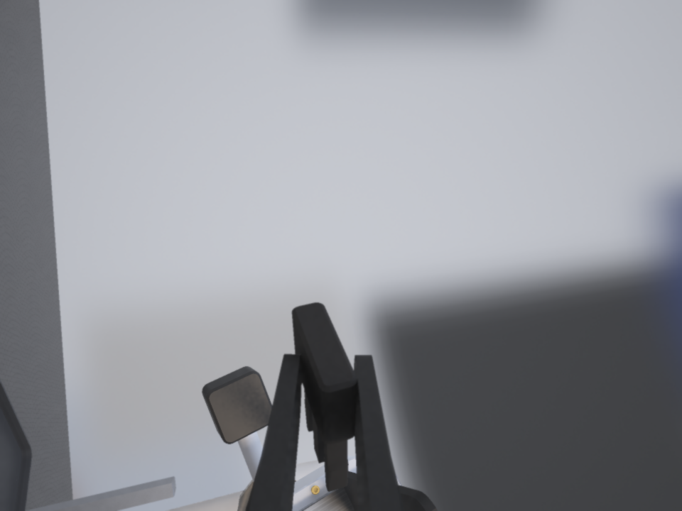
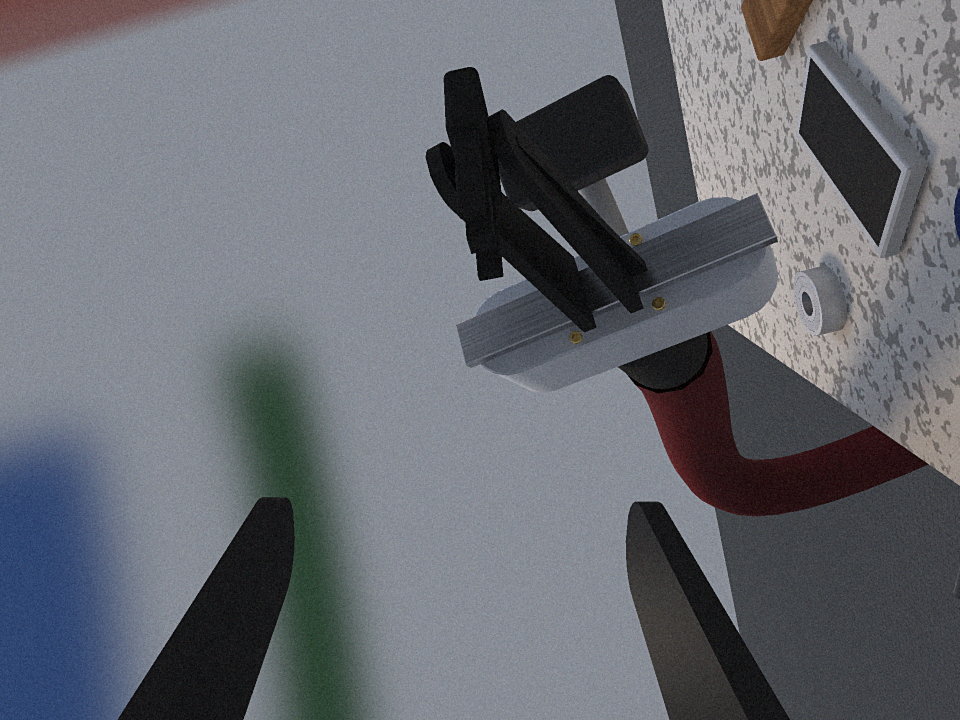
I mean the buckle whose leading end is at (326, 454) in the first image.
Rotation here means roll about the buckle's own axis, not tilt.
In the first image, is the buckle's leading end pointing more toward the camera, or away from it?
away
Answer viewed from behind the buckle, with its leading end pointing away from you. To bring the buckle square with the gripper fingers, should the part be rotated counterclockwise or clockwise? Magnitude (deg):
18° clockwise
